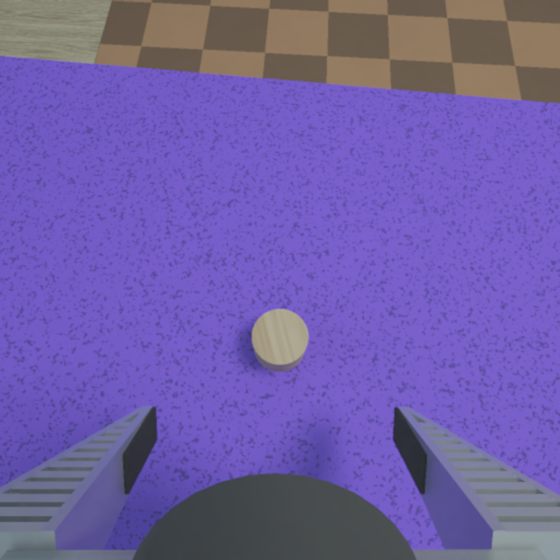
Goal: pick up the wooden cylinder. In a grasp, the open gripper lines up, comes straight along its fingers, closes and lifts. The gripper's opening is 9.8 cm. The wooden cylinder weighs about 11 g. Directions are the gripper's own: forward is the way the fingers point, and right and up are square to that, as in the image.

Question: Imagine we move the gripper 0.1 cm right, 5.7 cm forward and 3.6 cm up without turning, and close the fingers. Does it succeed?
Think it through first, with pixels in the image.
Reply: Open fingertips: (186, 306) and (370, 307)
Their height above the table: 3.0 cm
Way in: clear.
Between the pads: nothing. They close 0.2 cm short of it.
Answer: No

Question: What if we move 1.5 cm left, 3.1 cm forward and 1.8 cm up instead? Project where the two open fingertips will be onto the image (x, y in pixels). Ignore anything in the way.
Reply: (141, 355) and (345, 356)

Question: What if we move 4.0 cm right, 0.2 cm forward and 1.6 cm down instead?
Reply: (253, 455) and (483, 455)

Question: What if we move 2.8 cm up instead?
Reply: (154, 358) and (396, 359)

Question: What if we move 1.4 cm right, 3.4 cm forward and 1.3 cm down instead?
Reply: (204, 413) and (400, 413)

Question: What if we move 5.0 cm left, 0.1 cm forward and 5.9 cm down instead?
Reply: (47, 548) and (272, 548)

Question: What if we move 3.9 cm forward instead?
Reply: (178, 384) and (372, 385)
